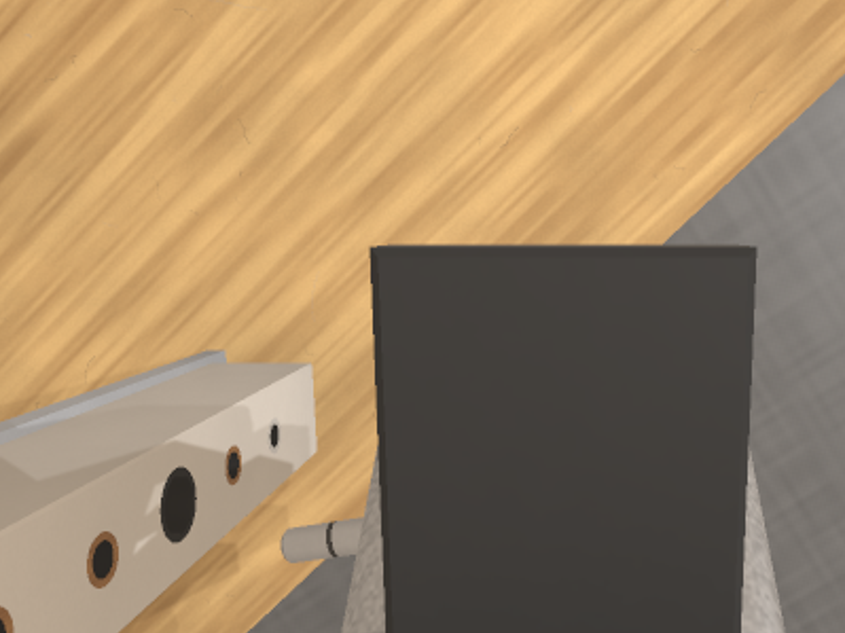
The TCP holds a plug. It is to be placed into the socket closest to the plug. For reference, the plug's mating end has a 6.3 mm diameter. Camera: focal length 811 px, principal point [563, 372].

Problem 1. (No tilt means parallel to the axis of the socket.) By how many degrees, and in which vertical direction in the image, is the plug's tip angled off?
8° down

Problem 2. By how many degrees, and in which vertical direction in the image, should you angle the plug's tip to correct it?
8° up

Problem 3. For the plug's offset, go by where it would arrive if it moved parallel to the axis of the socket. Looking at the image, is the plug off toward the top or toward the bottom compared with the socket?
It's off toward the top of the image.

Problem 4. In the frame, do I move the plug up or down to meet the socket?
down

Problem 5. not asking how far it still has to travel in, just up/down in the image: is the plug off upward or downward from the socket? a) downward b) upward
b

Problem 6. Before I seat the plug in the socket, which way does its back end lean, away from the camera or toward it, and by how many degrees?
Toward the camera, by 7 degrees.
